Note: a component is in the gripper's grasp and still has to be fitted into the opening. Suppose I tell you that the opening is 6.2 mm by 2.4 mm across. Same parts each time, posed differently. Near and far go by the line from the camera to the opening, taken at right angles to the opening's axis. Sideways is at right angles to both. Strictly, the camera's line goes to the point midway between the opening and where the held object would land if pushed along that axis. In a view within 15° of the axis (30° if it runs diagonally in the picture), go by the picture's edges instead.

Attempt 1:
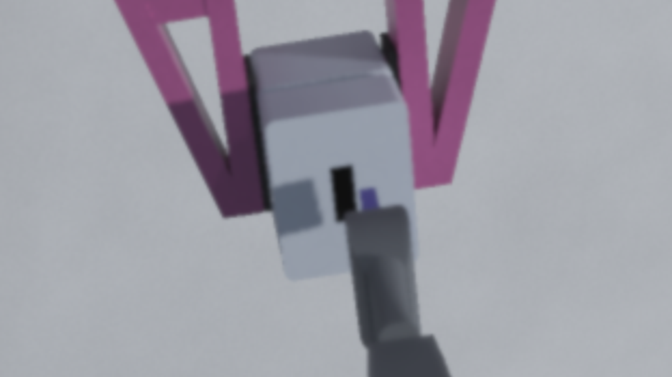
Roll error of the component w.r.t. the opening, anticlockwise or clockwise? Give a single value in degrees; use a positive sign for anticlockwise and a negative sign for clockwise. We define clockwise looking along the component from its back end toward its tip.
1

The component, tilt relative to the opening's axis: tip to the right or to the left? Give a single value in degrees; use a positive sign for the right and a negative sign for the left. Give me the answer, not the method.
3

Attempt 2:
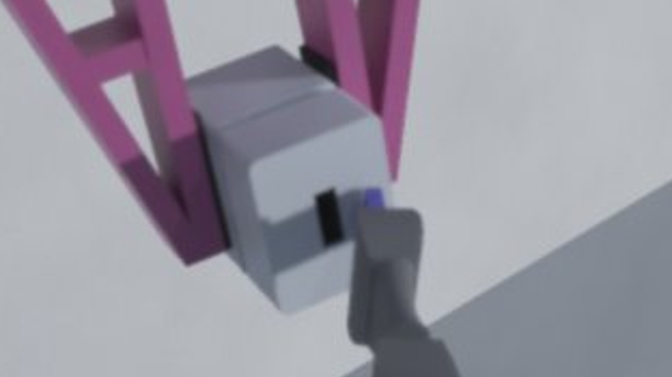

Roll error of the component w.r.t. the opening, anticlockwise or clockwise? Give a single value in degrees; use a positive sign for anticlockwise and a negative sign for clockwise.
-14

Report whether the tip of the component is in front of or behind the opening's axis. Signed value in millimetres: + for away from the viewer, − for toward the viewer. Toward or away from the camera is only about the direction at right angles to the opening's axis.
2.7

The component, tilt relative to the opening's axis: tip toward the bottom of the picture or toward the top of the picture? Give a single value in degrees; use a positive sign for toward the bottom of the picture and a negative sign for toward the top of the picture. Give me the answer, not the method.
-18

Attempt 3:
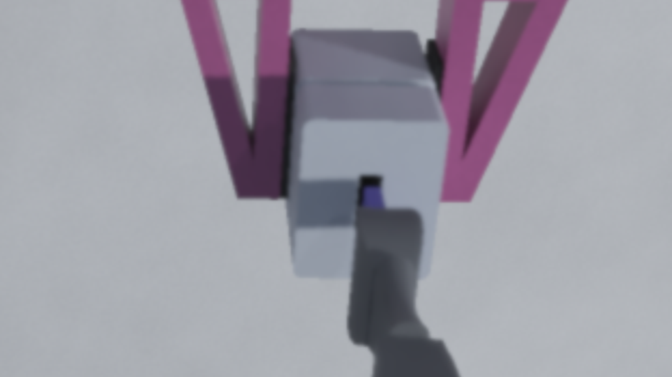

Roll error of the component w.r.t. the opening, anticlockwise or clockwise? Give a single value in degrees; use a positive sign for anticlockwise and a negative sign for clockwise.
0

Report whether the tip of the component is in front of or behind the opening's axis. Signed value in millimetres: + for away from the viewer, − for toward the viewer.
0.0

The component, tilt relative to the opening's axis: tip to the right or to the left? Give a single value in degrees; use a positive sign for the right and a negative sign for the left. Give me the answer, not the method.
0
